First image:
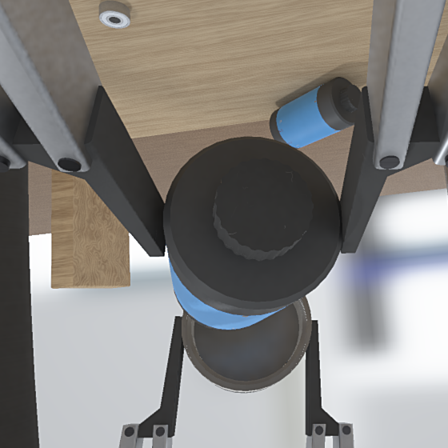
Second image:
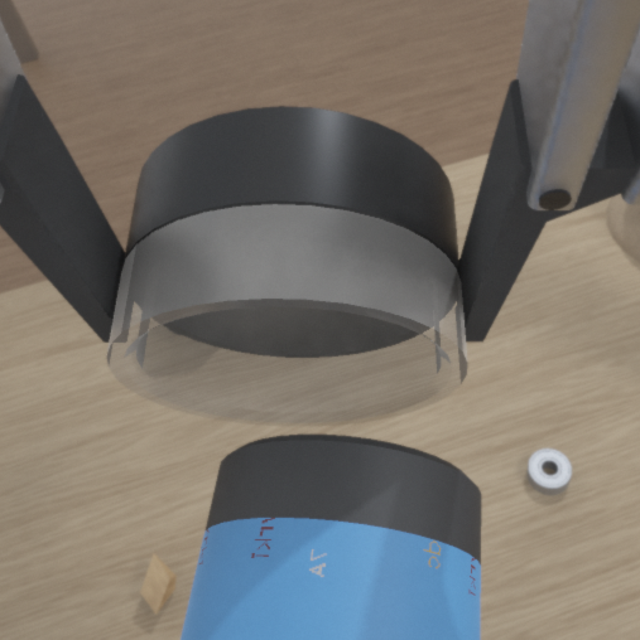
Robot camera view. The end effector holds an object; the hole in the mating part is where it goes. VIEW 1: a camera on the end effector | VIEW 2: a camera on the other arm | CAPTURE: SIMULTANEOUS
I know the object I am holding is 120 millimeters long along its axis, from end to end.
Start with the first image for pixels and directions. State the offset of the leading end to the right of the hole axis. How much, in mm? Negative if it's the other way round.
-12
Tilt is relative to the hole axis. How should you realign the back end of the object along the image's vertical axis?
Tilt it up
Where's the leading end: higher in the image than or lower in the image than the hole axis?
Higher
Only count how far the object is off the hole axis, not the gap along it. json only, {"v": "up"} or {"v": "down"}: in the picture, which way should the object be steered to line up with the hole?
{"v": "down"}
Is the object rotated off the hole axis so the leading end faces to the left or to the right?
Left
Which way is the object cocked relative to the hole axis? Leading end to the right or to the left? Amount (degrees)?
Left, 7 degrees
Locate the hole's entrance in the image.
(248, 321)
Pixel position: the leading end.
(228, 276)
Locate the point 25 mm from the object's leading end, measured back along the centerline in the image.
(232, 267)
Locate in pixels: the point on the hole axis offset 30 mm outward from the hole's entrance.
(249, 311)
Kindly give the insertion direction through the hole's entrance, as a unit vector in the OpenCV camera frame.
[-0.15, 0.39, 0.91]
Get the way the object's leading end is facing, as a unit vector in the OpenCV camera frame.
[-0.27, 0.30, 0.92]
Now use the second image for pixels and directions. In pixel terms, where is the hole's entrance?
(291, 376)
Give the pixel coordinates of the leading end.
(350, 479)
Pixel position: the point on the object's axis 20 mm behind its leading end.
(339, 575)
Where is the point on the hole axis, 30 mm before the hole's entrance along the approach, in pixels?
(284, 531)
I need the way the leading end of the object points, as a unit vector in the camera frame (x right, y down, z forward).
[0.10, -0.83, 0.55]
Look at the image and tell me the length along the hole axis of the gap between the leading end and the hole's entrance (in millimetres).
16 mm
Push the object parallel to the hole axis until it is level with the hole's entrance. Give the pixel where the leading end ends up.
(350, 408)
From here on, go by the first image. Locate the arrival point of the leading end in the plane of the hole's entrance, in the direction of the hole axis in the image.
(228, 284)
